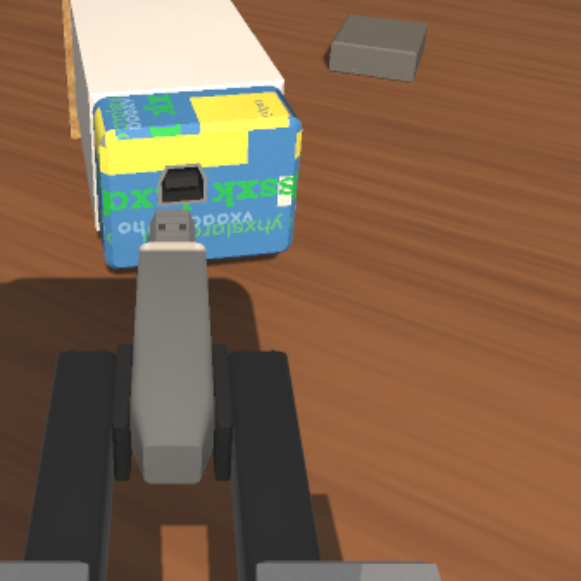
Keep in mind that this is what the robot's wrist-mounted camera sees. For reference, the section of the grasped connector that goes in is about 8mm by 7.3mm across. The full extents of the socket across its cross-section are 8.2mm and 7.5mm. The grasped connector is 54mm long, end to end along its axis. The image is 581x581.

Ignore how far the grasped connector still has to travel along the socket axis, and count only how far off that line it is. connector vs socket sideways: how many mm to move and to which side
4 mm, right
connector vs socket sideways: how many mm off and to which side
4 mm, left
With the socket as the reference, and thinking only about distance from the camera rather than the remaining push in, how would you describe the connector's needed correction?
Further from the camera
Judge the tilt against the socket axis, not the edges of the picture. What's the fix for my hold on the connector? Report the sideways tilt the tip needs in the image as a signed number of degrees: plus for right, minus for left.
-9°
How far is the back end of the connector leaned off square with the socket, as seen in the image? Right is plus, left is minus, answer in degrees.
-9°
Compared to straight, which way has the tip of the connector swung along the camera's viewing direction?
Away from the camera
